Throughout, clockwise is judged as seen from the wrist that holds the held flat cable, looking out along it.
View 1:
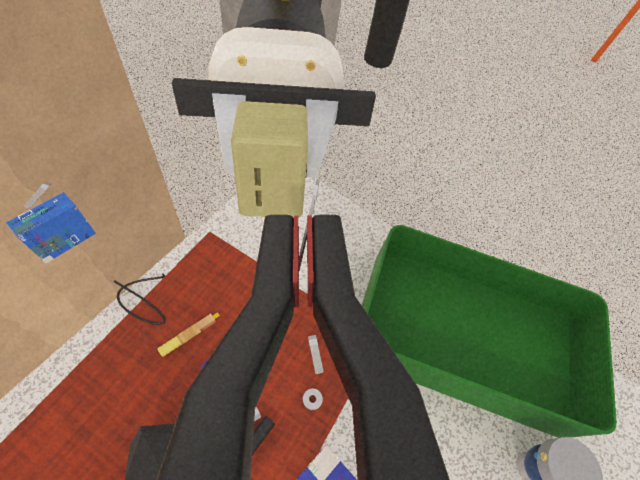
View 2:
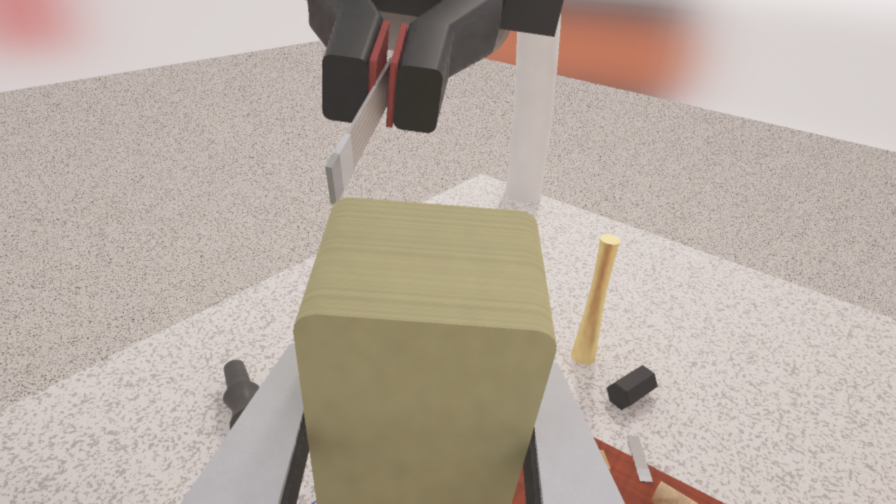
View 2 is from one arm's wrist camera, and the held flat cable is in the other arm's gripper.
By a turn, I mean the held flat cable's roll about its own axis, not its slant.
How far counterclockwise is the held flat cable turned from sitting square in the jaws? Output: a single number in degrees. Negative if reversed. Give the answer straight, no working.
-5.4
